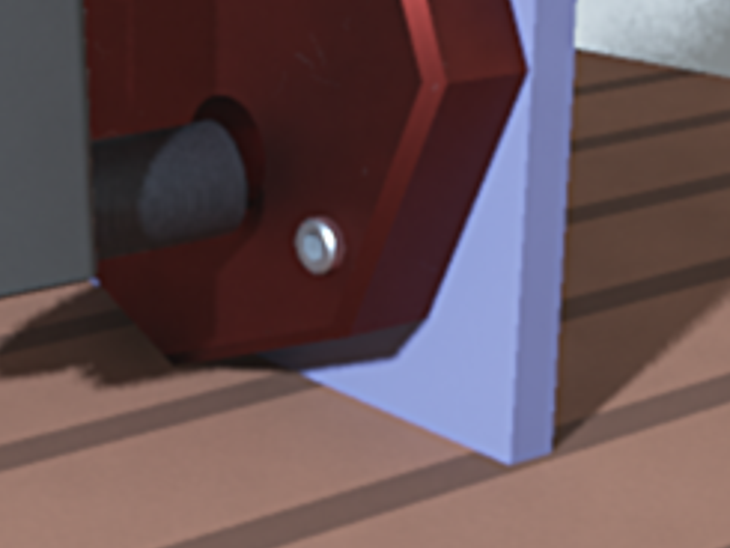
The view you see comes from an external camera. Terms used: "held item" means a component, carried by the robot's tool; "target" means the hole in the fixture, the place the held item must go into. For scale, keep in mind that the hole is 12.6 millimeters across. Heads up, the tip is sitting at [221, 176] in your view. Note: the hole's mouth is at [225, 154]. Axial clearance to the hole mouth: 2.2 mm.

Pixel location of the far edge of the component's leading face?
[197, 180]
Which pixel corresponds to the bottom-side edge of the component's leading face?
[230, 228]
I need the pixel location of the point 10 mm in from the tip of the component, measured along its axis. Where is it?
[134, 193]
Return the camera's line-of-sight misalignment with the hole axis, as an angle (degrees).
51.5°
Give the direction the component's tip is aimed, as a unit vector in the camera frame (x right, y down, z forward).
[0.92, -0.14, 0.35]
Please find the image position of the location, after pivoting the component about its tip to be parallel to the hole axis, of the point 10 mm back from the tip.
[143, 190]
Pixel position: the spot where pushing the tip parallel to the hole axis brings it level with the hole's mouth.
[237, 174]
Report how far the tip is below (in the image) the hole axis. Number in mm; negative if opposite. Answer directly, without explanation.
2
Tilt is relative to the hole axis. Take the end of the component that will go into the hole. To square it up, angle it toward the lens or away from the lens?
Away from the lens
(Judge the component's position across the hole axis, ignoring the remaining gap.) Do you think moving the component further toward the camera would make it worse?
Yes
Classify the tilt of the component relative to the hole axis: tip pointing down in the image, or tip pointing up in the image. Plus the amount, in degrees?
up, 0.9°
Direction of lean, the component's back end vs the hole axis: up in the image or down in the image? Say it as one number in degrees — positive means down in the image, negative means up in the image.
0.9
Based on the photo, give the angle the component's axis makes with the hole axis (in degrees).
10.3°
